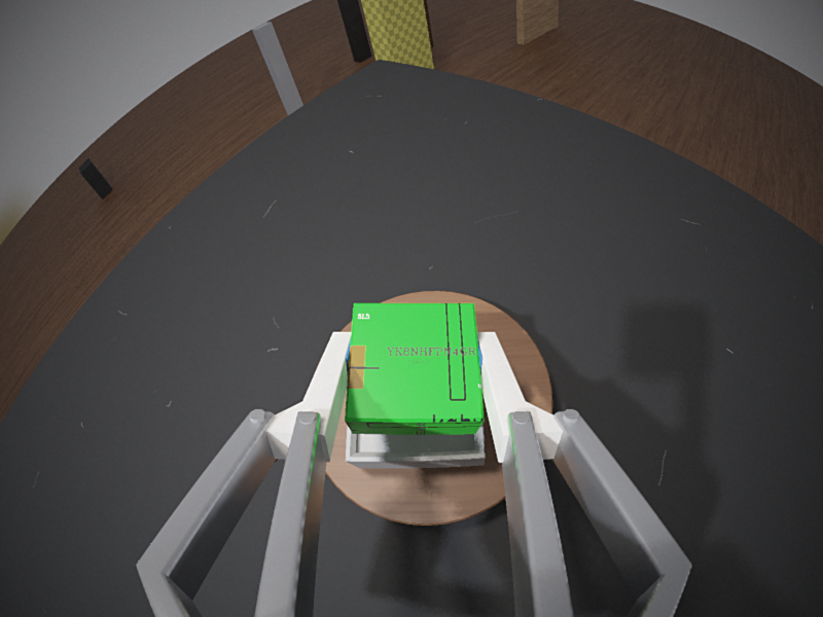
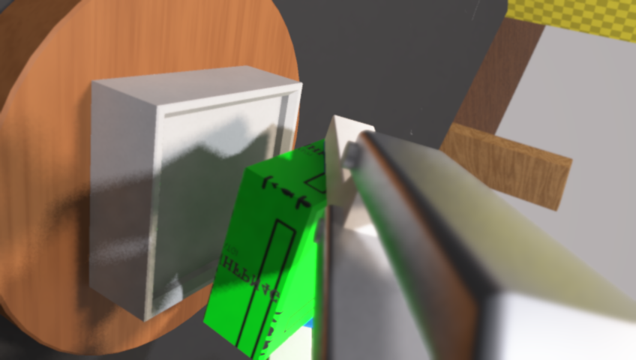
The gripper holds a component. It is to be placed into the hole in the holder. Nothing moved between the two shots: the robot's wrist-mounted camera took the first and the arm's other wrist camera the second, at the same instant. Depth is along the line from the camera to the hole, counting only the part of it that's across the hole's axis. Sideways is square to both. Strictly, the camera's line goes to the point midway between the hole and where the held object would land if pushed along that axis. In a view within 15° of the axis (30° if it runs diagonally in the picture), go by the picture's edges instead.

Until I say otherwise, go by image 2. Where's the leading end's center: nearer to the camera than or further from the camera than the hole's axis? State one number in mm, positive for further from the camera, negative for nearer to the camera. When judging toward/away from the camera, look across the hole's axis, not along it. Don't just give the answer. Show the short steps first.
Image 2: leading end at (275, 219), hole at (231, 192)
Image 1: leading end at (414, 378), hole at (413, 394)
Let g be the gap along the axis, d the offset away from image 2's camera, and s the offset downward in image 2
s ≈ 1.6 mm
In image 2 it looks 14.0 mm out along the axis: 0.83 g + 0.56 d = 14.0
In image 1 it looks 3.2 mm across the axis (right is positive): 0.82 d + 0.57 s = 3.2
Solving: g = 15.0 mm, d = 2.8 mm
Final answer: +2.8
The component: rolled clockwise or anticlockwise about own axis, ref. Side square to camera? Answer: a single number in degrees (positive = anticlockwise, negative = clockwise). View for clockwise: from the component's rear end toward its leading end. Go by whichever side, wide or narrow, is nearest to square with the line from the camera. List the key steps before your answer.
Across its leading end, its midline runs from (255, 280) to (297, 148)
Square to the camera, that would run from (231, 288) to (317, 151)
So it's rolled about 34° anticlockwise
Final answer: +34
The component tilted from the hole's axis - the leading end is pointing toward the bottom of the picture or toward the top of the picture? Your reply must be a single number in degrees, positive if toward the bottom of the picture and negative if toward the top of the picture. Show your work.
Leading end at (275, 219)
10 mm back along its center line: (304, 237)
If it were straight, that would be at (305, 232)
The difference has a component of 4.6 px toward the bottom of the picture
At about 3.75 px/mm, that's 4.6 / 3.75 = 1.2 mm
Its rear end leans asin(1.2 / 10) = 7° that way, so its leading end points toward the top of the picture
Final answer: -7
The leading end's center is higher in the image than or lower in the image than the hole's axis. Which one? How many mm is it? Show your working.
Leading end at (275, 219), hole at (231, 192)
Gap along the axis ≈ 15.0 mm
Pushed straight in, it lands at (233, 199)
Its miss has a component of 5.6 px toward the bottom of the picture
Scale that way ≈ 3.52 px/mm
Offset = 5.6 / 3.52 = 1.6 mm
Final answer: lower, 1.6 mm
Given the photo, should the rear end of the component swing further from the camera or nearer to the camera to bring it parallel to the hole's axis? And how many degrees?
nearer, 5°
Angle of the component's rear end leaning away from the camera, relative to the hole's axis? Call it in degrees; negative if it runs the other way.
+5
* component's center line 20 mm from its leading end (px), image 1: (414, 357)
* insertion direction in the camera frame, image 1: [0.15, 0.49, 0.86]
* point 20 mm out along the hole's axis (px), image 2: (288, 218)
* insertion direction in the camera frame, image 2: [-0.84, -0.33, 0.43]
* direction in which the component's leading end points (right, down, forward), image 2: [-0.81, -0.46, 0.36]
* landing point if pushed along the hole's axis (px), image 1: (419, 390)
